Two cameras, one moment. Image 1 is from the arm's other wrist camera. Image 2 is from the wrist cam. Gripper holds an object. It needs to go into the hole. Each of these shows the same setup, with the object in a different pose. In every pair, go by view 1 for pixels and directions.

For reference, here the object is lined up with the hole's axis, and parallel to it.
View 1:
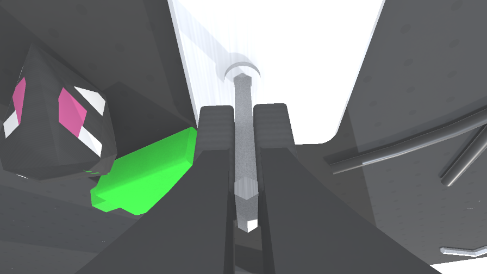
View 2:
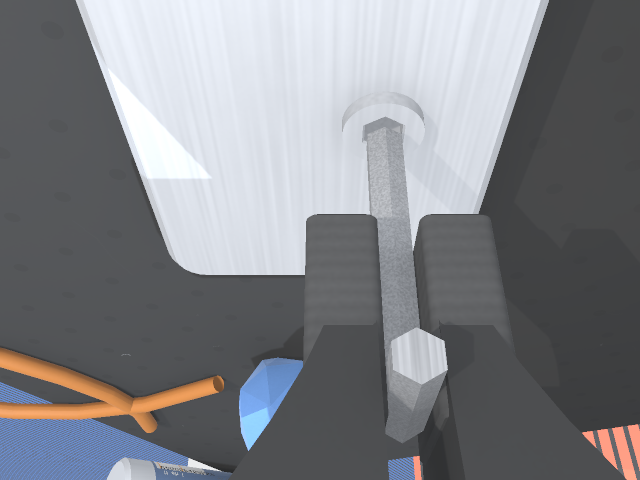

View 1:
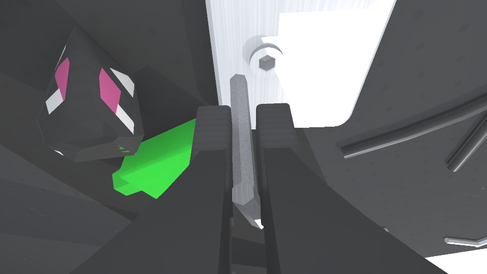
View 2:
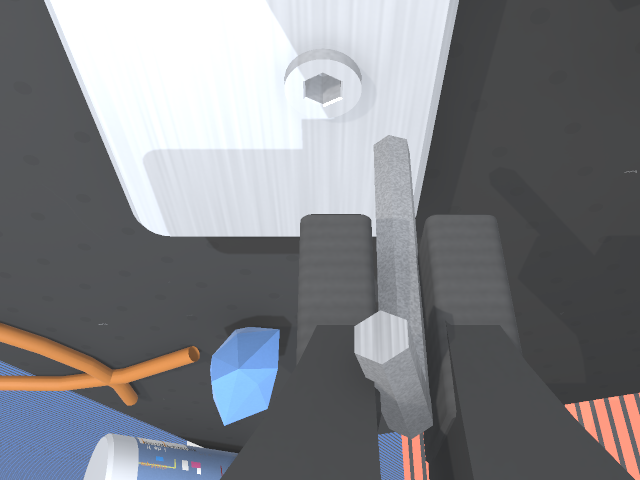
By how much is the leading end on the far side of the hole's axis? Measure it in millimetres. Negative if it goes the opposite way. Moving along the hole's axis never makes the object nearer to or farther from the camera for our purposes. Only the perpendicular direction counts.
-2.3
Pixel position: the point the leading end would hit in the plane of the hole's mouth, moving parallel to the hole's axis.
[238, 61]
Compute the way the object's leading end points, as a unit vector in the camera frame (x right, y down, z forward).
[-0.05, -0.79, 0.61]

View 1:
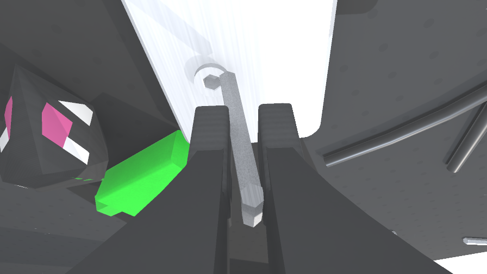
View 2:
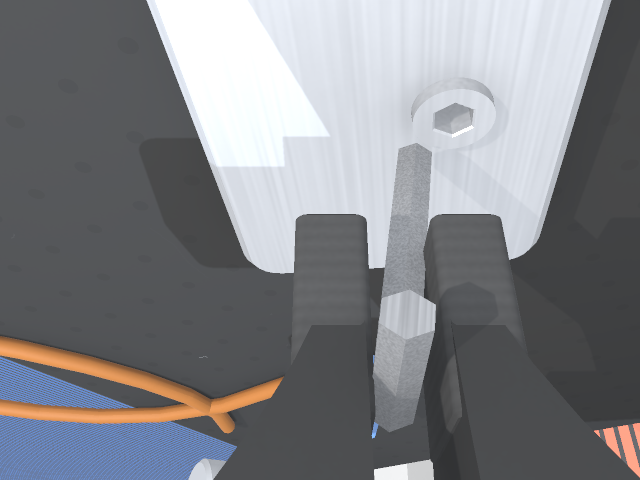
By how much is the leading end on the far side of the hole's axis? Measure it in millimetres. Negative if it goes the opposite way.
-5.6
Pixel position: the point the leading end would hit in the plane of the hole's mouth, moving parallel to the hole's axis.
[227, 71]
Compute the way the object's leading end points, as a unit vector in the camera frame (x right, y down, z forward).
[-0.17, -0.82, 0.54]
